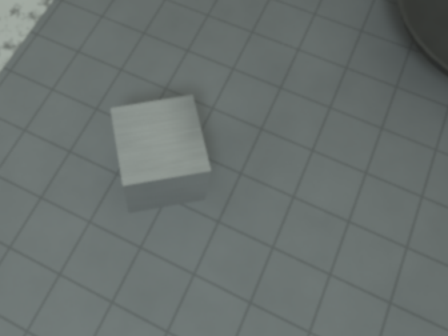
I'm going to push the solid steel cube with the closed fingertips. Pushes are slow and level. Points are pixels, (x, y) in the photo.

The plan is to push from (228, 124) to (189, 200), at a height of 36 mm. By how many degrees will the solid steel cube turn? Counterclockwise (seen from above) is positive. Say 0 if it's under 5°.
-27
